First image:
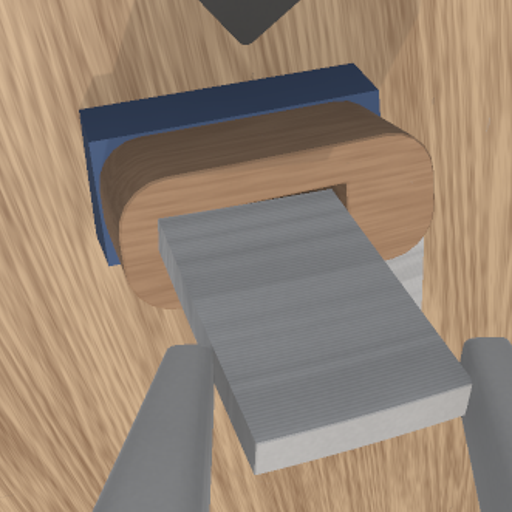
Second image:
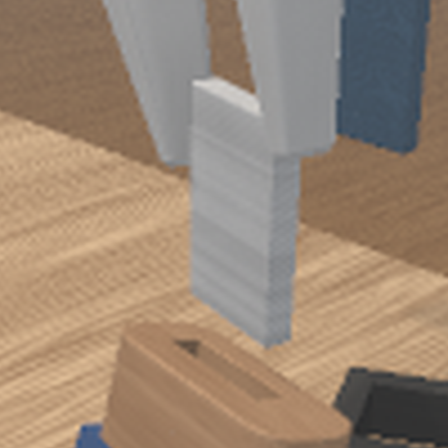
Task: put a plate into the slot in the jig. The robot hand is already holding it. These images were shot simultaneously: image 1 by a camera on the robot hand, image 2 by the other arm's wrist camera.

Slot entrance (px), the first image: x=267, y=220
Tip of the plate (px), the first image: x=246, y=219
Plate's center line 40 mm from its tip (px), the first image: x=339, y=381
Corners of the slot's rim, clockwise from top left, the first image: x=179, y=218, x=346, y=183, x=349, y=221, x=185, y=257
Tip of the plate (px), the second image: x=238, y=316
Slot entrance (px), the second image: x=227, y=367
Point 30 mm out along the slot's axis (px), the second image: x=257, y=237
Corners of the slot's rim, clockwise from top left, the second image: x=171, y=339, x=199, y=338, x=286, y=397, x=257, y=399
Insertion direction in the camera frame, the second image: [-0.24, 0.92, 0.32]
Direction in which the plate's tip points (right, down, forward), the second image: [-0.06, 0.87, 0.48]
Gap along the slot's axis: 9.4 mm
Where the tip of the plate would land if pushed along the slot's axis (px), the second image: x=229, y=355
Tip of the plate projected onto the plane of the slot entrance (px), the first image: x=231, y=200
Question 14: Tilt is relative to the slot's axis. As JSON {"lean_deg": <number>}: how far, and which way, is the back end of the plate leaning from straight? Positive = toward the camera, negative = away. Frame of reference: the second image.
{"lean_deg": 10}
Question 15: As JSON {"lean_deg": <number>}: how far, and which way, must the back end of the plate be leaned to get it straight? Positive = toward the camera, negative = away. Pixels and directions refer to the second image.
{"lean_deg": -10}
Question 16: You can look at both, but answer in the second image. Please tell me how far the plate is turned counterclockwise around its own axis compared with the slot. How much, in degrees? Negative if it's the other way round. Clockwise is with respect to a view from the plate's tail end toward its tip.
-3
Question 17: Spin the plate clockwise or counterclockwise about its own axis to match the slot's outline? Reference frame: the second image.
Counterclockwise
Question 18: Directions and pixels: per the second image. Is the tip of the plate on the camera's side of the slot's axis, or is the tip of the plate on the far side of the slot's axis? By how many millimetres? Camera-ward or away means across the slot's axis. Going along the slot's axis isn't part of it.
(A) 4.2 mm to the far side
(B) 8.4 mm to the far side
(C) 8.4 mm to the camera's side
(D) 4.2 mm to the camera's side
B
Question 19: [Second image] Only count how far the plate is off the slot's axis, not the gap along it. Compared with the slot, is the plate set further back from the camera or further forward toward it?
Further back
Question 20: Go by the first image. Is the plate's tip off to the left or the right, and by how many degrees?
The left, 2°
